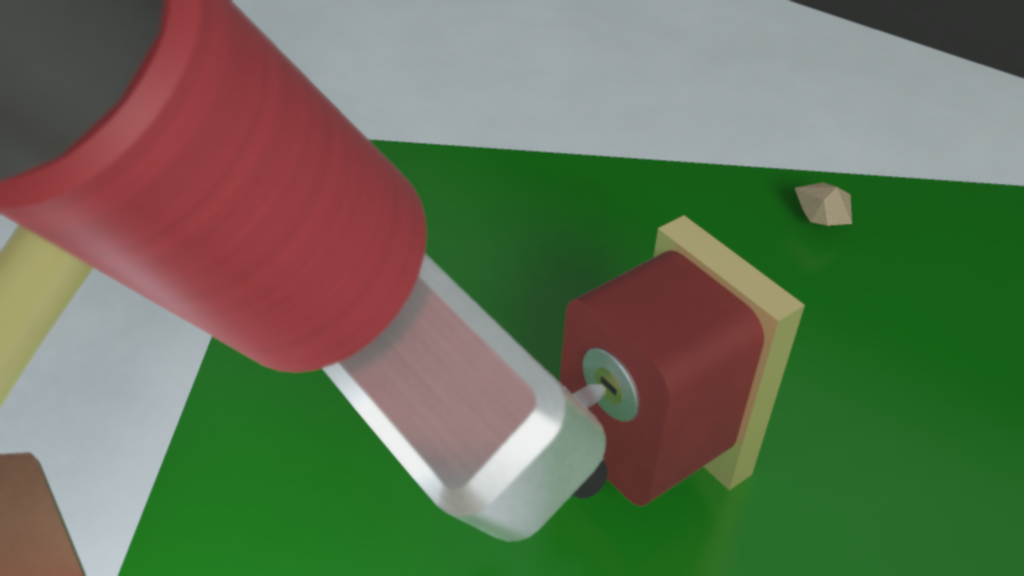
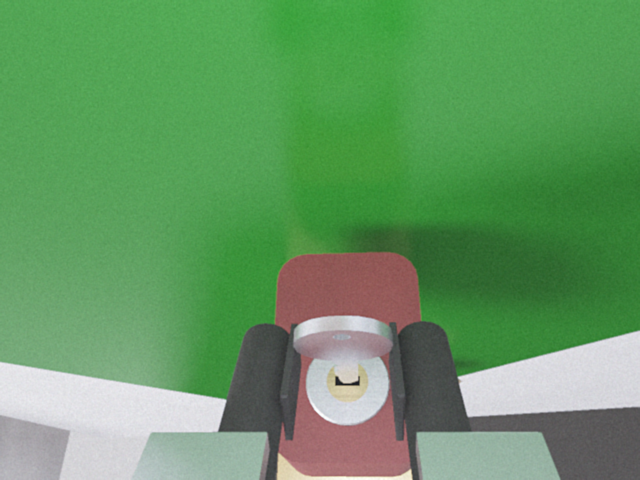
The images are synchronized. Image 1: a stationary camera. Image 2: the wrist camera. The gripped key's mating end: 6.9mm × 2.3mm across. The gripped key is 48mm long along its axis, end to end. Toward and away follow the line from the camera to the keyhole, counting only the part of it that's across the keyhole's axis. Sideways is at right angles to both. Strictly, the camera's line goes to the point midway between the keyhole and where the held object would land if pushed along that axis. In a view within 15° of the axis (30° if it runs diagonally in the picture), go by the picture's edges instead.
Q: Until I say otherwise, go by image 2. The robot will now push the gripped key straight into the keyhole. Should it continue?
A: Yes. It's lined up and straight, so slide it straight in.
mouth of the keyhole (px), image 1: [608, 385]
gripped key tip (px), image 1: [603, 389]
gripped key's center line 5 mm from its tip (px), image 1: [591, 396]
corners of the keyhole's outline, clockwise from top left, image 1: [601, 375], [617, 389], [616, 396], [600, 381]
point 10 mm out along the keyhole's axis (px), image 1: [584, 399]
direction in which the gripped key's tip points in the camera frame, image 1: [0.79, -0.40, 0.46]
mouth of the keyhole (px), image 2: [347, 381]
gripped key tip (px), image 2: [346, 378]
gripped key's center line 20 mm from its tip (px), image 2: [344, 359]
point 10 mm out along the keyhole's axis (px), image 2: [346, 372]
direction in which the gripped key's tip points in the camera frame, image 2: [0.07, 0.49, 0.87]
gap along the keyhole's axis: 2.2 mm
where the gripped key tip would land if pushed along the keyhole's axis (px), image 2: [347, 380]
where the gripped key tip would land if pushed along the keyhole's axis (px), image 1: [608, 386]
